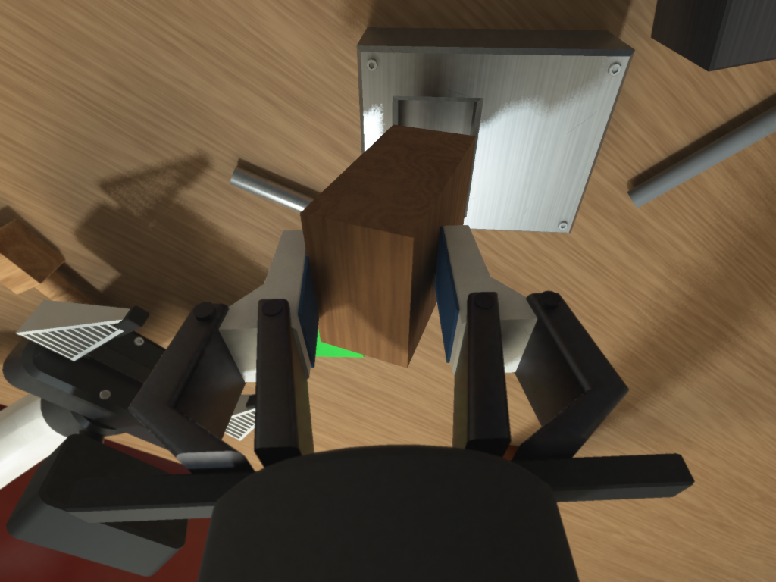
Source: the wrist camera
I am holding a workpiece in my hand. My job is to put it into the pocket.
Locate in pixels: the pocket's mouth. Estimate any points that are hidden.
(432, 162)
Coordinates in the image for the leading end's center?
(429, 192)
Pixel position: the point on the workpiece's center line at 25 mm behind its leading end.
(406, 226)
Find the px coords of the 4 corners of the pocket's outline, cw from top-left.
(397, 101), (477, 103), (462, 213), (396, 210)
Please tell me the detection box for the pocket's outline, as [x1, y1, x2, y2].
[396, 101, 477, 213]
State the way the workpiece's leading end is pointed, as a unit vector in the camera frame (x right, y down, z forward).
[0.36, -0.62, 0.69]
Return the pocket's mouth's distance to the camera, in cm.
18.1 cm
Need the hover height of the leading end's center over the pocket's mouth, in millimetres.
22.7
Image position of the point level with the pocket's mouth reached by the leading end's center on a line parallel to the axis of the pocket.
(429, 165)
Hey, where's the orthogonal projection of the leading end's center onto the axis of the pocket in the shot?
(432, 189)
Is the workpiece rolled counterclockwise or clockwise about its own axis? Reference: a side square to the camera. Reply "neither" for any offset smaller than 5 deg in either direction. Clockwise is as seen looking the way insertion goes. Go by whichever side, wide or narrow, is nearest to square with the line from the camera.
Counterclockwise
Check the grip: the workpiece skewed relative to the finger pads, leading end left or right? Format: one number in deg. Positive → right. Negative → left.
24
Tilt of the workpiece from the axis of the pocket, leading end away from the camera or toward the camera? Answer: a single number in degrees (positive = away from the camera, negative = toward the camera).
2
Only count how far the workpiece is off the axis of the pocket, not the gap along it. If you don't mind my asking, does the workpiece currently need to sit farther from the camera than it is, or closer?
closer
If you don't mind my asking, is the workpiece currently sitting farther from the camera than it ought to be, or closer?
farther
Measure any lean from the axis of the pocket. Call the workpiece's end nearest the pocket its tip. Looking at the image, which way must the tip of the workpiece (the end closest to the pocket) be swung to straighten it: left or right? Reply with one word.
left
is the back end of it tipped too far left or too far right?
left
